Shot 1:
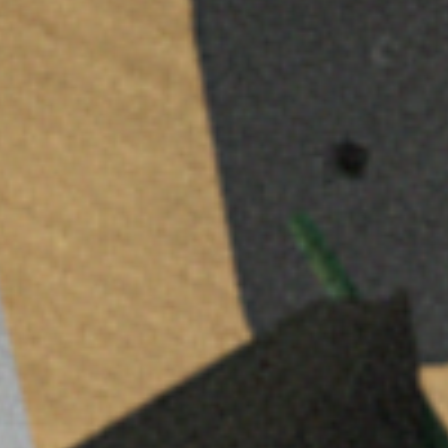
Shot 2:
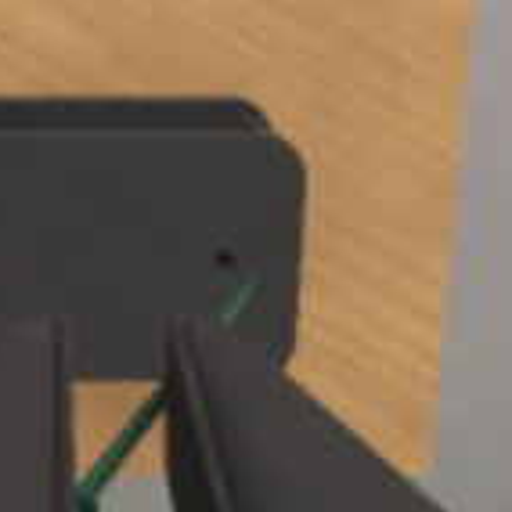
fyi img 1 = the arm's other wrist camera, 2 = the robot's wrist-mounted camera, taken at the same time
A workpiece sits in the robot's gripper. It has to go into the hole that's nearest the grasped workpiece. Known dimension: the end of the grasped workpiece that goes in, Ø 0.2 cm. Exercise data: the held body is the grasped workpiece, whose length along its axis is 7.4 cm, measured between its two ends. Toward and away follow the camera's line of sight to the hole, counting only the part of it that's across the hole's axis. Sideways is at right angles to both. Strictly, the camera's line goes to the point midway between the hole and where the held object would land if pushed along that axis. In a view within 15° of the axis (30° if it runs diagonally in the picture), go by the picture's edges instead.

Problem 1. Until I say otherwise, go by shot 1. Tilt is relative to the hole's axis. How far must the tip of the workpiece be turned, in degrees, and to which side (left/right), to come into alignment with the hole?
22.5 degrees, right

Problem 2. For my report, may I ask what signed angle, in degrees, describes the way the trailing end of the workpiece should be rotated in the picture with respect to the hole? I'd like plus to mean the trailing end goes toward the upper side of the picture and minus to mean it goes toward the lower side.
+2.9°

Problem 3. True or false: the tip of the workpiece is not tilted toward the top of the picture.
False

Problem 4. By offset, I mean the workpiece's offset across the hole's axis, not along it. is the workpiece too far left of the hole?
yes

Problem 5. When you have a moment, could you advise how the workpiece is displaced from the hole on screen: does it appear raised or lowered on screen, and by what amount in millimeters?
Lowered, 2.2 mm
